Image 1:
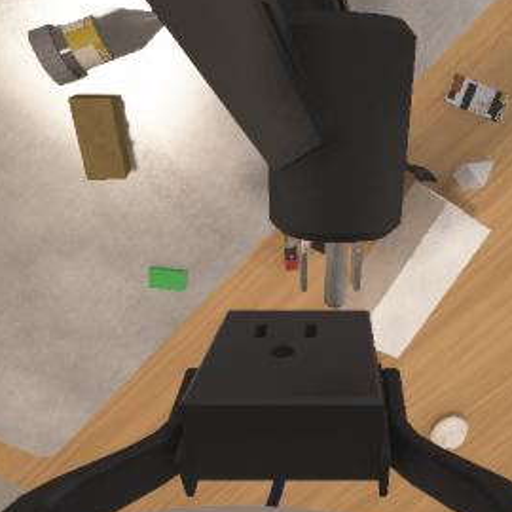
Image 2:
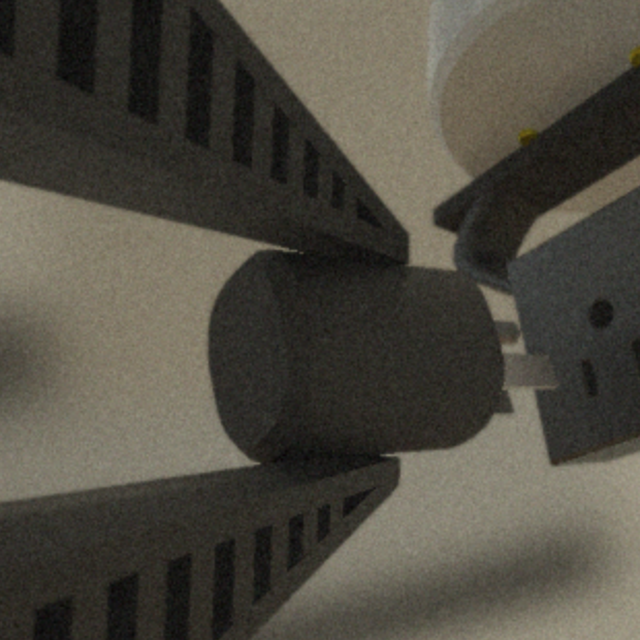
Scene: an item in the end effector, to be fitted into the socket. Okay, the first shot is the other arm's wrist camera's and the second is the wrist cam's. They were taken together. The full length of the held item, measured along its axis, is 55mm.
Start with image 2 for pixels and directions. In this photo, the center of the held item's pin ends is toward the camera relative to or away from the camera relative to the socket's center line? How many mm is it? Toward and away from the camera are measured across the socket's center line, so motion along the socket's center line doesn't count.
Away, 10.9 mm
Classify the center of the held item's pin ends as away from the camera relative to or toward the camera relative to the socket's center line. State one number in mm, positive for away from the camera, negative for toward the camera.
10.9
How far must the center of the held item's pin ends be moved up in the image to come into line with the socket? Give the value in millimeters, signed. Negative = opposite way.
4.5
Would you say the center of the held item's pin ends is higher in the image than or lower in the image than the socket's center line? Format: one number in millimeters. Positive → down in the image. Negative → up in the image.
4.5
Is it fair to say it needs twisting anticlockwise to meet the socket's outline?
No
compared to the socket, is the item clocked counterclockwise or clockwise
counterclockwise
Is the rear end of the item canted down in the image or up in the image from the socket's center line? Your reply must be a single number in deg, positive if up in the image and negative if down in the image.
-1.2
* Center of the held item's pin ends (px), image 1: (331, 294)
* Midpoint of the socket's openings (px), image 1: (284, 339)
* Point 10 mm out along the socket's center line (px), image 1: (282, 301)
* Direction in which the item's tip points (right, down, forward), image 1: [-0.03, 0.91, 0.41]
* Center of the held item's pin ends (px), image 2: (522, 361)
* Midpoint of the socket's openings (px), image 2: (607, 343)
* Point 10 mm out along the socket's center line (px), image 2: (572, 340)
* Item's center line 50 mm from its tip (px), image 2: (277, 356)
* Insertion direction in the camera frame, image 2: [0.69, 0.02, 0.72]
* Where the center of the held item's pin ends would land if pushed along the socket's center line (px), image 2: (563, 363)
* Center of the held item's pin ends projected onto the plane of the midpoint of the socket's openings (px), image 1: (331, 339)
